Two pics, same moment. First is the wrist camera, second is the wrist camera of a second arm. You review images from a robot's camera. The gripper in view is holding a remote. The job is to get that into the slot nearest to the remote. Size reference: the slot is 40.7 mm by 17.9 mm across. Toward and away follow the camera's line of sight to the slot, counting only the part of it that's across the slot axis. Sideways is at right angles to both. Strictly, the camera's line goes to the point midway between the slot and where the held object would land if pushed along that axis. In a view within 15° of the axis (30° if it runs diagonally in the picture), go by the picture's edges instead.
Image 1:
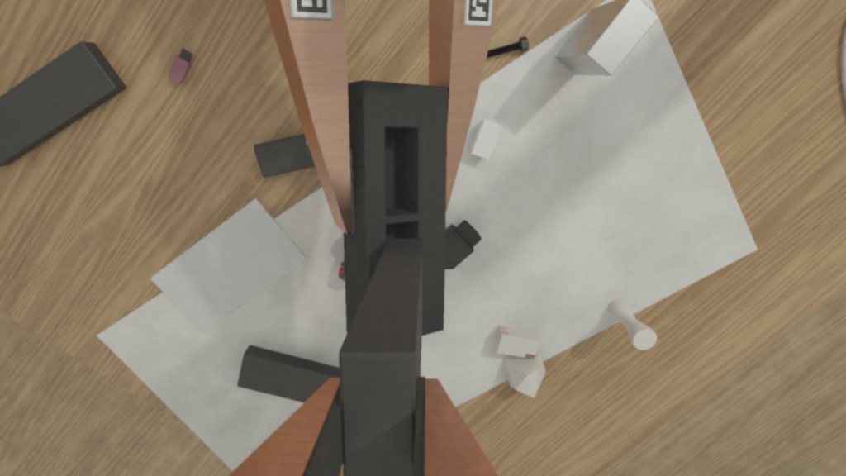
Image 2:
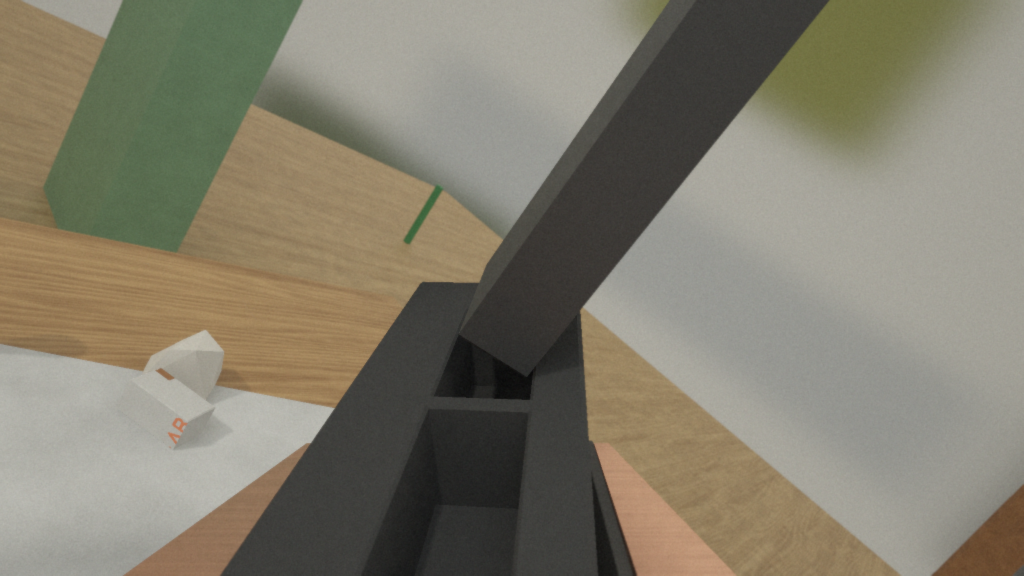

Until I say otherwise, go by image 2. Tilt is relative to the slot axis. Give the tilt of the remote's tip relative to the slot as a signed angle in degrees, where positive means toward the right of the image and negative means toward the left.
-33.8°
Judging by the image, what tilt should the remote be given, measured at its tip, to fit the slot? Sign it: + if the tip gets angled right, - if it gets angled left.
33.8°
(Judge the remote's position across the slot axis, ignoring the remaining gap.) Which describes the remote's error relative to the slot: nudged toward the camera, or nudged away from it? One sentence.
It's nudged away from the camera.
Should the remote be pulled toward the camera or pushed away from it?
pulled
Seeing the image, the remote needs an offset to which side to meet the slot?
The left
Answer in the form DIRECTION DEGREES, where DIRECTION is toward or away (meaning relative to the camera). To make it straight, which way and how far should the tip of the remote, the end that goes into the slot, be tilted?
toward 6.6
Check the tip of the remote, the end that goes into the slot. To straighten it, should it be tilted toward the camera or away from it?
Toward the camera
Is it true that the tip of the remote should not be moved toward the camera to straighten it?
No
